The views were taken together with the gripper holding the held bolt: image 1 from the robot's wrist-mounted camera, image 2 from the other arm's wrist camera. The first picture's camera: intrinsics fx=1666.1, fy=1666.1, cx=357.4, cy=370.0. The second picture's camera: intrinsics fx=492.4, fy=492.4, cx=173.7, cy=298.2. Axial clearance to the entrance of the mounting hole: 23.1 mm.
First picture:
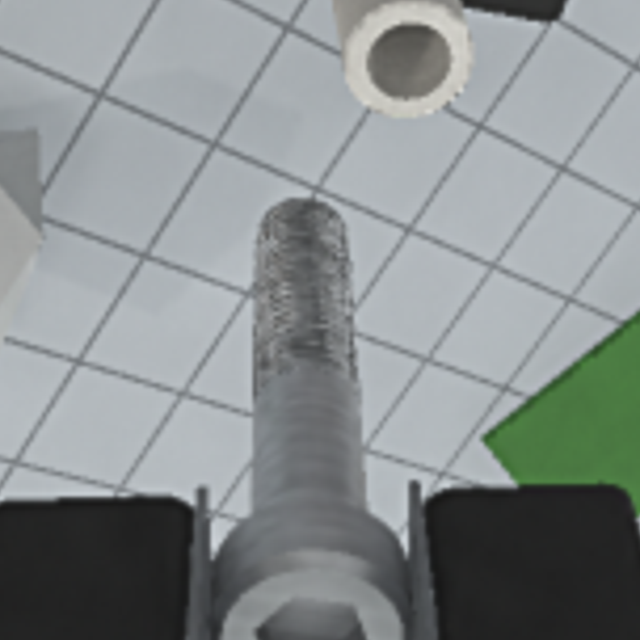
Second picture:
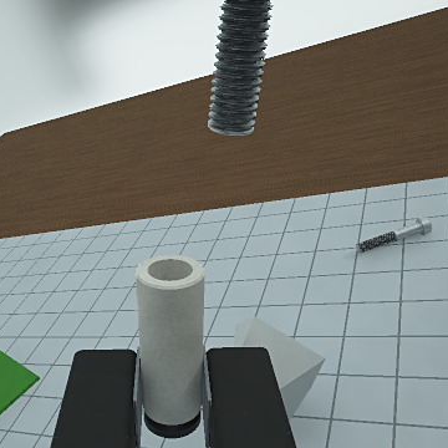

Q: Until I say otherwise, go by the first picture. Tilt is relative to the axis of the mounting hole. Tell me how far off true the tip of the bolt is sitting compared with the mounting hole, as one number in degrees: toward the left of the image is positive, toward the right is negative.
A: -2°
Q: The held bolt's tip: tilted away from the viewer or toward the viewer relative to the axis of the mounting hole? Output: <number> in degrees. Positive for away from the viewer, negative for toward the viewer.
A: 6
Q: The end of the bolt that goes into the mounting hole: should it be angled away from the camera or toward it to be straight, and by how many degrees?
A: Toward the camera, 6°
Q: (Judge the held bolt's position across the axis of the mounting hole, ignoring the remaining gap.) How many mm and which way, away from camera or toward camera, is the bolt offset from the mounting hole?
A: 2 mm away from the camera.
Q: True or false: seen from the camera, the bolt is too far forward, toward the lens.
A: False
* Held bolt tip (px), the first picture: [302, 236]
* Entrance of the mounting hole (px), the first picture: [409, 62]
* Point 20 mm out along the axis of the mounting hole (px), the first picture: [435, 172]
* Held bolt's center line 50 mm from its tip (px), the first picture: [312, 625]
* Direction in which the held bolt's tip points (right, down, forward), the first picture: [-0.04, -0.54, 0.84]
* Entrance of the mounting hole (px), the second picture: [170, 269]
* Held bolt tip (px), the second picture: [230, 128]
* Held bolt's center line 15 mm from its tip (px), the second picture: [243, 26]
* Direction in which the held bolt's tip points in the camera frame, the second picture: [-0.06, 0.80, 0.60]
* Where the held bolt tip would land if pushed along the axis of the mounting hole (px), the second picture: [224, 252]
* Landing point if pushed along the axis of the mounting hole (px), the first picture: [287, 103]
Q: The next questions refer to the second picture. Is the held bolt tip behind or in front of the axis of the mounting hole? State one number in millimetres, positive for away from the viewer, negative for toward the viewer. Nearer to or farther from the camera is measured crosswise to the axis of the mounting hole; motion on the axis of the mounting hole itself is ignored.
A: 7
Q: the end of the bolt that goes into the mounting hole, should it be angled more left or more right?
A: right
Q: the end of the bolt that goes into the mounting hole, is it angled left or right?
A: left
